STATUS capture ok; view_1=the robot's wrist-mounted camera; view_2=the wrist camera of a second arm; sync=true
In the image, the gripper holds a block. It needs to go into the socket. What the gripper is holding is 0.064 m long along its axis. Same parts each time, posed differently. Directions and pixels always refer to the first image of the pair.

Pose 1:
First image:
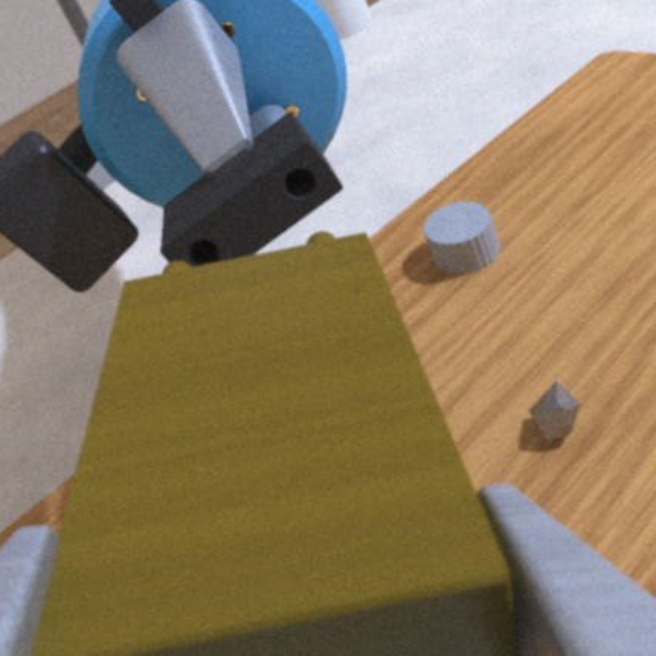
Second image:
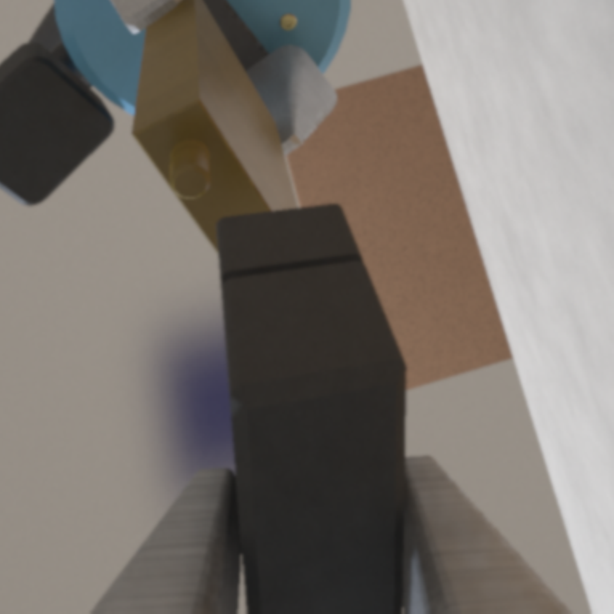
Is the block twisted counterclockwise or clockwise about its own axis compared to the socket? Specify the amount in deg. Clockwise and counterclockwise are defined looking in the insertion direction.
25° clockwise
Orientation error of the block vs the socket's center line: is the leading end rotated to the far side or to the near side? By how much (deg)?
2° to the near side
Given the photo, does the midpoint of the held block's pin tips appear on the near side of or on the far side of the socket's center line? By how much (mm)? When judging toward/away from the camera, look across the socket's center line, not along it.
3.9 mm to the near side
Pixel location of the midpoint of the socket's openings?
[251, 219]
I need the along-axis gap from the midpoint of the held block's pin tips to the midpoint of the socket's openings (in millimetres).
23.0

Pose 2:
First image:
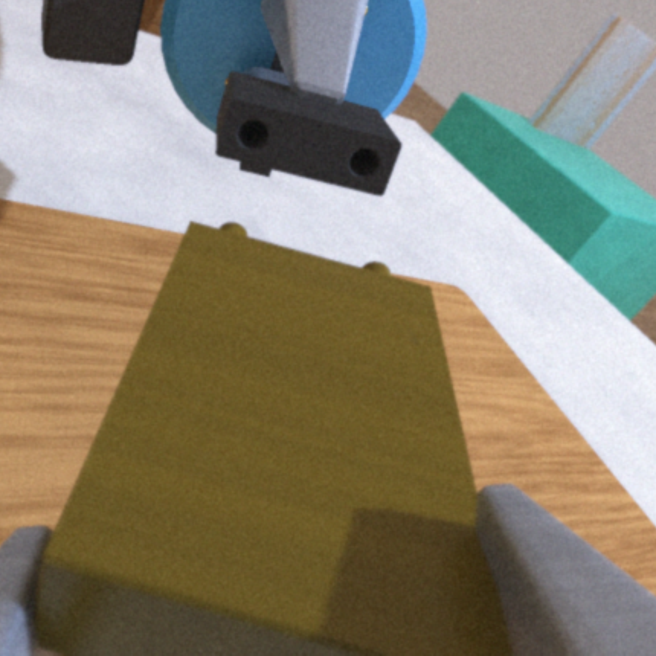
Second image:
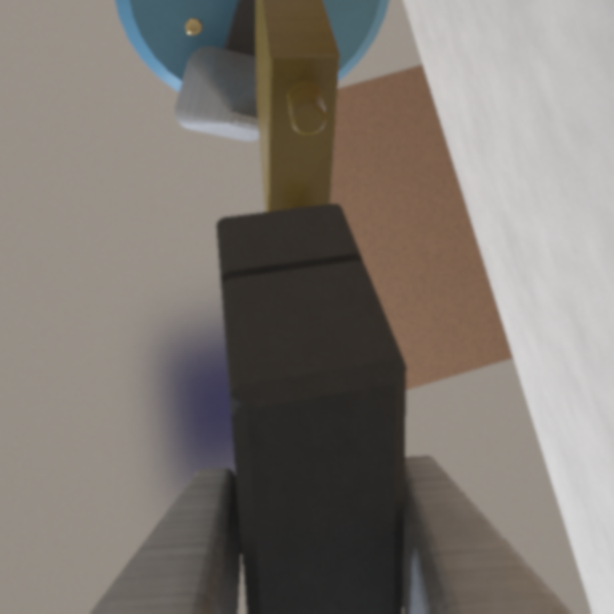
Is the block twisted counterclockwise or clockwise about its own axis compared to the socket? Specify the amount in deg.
2° counterclockwise
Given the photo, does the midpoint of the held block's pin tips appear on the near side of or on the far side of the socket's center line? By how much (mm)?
5.1 mm to the far side
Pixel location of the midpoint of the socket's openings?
[309, 149]
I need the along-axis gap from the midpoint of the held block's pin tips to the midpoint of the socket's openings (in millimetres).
32.0

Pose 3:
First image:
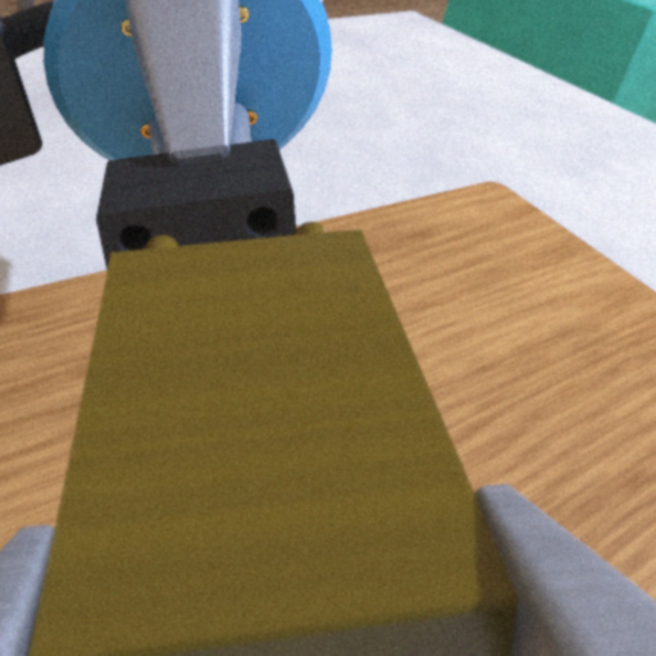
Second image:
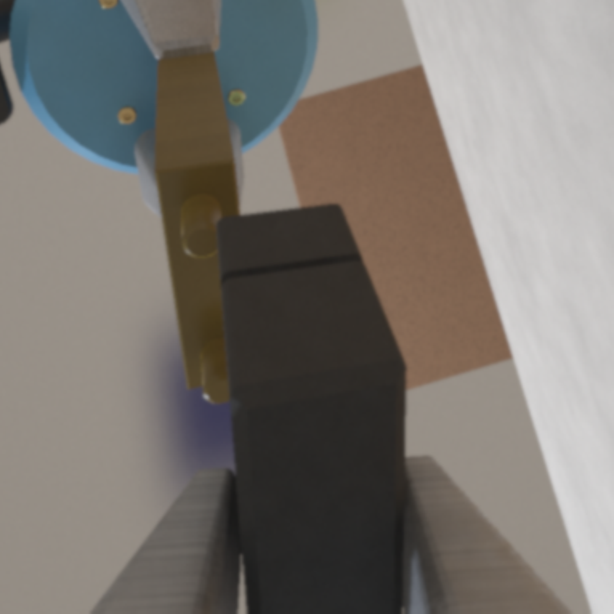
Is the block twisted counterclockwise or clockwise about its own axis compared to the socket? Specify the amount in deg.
2° clockwise
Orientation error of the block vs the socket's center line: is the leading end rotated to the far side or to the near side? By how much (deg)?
1° to the far side
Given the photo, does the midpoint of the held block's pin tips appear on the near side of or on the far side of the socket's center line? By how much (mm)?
8.1 mm to the near side
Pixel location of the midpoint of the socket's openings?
[199, 230]
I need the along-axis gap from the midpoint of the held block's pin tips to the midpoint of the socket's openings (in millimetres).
16.7

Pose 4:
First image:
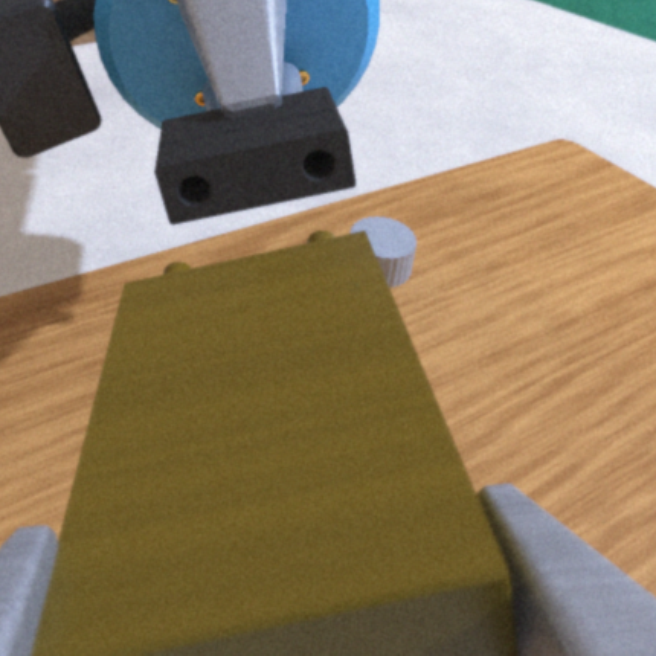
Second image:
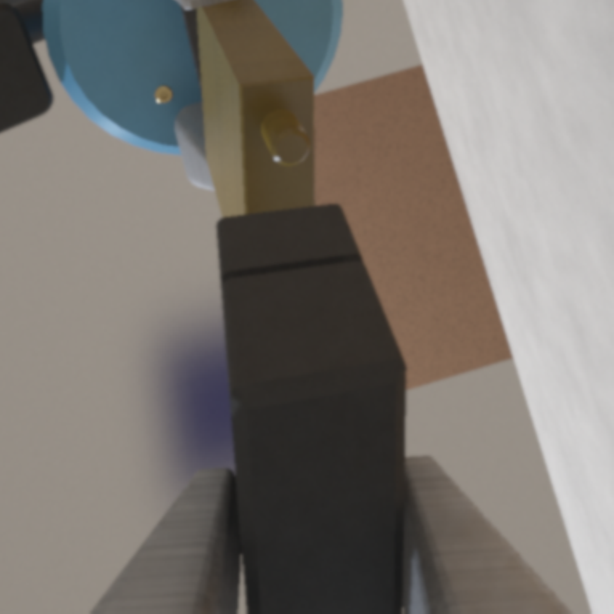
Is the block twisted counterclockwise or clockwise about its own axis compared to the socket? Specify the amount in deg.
1° counterclockwise
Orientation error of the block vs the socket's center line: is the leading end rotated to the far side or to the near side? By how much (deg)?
5° to the far side
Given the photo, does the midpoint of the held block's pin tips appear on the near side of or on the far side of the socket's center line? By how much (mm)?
4.2 mm to the far side
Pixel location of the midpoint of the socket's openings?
[257, 178]
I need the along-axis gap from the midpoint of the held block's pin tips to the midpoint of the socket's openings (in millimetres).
20.1
